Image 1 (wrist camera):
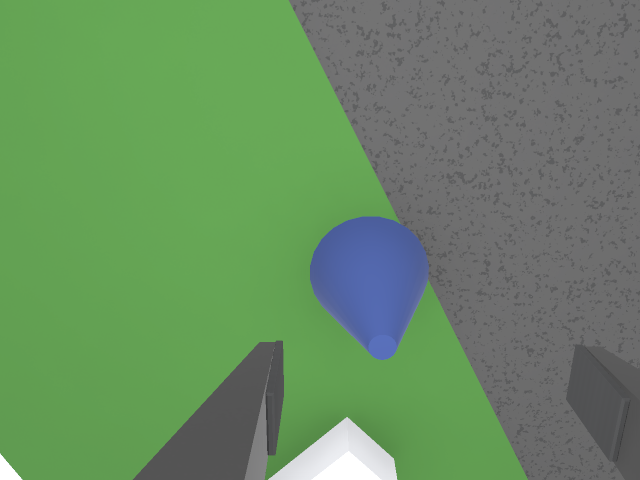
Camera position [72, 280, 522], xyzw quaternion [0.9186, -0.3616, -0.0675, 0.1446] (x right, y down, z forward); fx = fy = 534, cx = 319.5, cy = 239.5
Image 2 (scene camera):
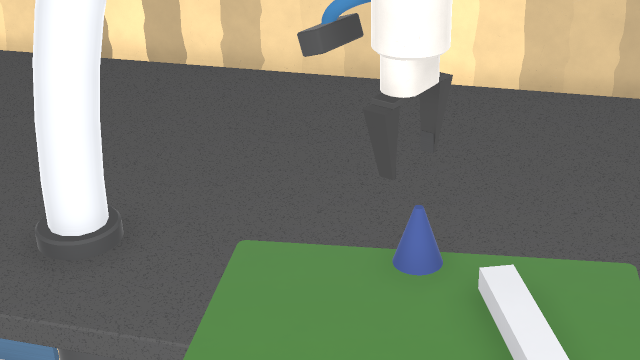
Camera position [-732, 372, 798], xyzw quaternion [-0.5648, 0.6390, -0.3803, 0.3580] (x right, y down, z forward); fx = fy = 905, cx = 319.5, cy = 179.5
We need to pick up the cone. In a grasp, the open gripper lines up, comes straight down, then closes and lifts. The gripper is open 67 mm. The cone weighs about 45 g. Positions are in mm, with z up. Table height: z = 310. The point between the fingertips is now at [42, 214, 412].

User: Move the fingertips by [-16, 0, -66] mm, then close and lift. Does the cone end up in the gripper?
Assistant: Yes

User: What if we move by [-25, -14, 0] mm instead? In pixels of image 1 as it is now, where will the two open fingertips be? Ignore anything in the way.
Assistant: [249, 462] and [516, 466]

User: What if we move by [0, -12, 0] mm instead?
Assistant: [318, 399] and [599, 404]

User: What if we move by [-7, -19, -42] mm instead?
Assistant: [320, 347] and [529, 350]

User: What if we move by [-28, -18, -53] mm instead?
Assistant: [275, 365] and [467, 368]

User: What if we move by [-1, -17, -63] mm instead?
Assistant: [329, 303] and [518, 305]

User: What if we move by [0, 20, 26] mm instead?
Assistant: [195, 372] and [565, 378]

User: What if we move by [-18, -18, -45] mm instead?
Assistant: [295, 362] and [499, 365]
